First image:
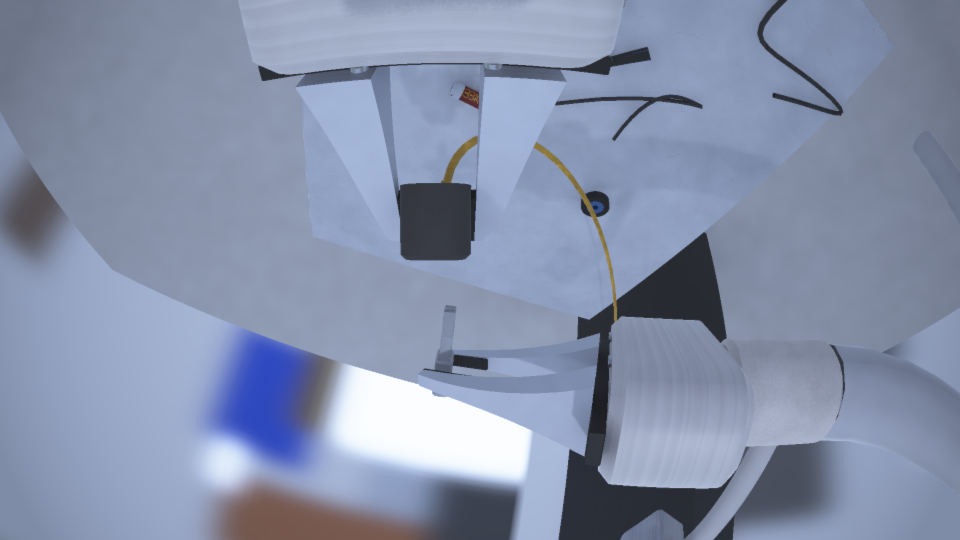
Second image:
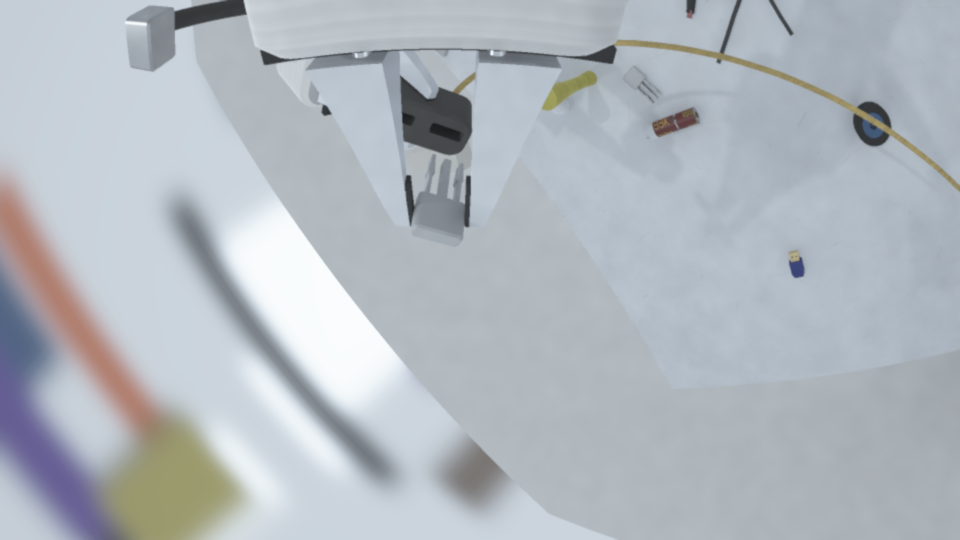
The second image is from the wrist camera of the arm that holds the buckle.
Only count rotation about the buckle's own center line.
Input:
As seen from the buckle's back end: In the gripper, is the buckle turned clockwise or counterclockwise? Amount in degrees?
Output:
clockwise, 21°

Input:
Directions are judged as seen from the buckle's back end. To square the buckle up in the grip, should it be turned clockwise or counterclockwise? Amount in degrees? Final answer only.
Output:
counterclockwise, 21°

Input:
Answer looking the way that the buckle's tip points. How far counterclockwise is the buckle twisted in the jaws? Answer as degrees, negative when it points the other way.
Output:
-21
